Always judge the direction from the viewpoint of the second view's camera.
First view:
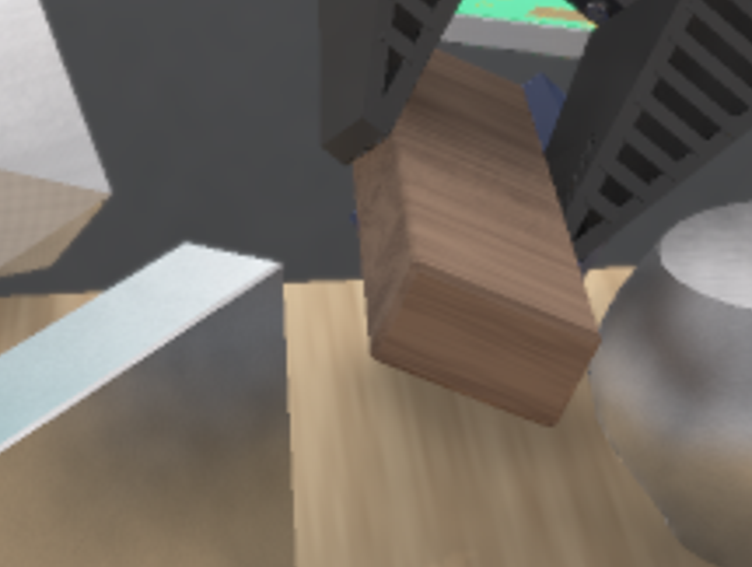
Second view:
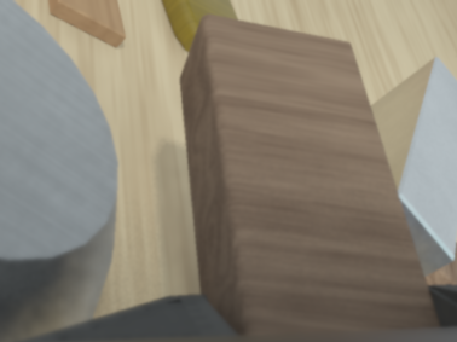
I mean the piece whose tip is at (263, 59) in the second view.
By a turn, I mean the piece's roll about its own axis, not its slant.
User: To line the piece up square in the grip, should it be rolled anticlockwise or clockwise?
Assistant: anticlockwise
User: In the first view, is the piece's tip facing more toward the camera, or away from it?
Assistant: toward
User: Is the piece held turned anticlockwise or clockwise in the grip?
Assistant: clockwise
